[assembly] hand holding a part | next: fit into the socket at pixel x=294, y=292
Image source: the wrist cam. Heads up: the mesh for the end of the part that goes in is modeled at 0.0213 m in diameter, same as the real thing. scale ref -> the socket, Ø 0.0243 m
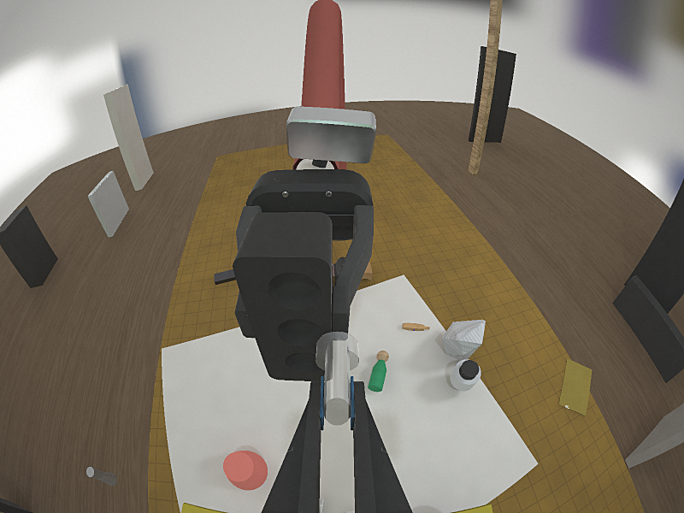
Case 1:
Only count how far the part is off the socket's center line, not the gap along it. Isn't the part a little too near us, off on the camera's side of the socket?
No
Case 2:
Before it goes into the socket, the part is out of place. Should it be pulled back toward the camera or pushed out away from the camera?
Pulled back
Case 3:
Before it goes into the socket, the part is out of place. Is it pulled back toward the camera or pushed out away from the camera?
Pushed out
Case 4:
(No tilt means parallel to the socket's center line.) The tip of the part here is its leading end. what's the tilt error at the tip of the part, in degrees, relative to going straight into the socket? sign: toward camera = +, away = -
-4.5°
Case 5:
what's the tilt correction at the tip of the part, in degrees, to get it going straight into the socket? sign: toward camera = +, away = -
+4.5°
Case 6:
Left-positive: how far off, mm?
-22 mm
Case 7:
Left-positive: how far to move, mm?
22 mm
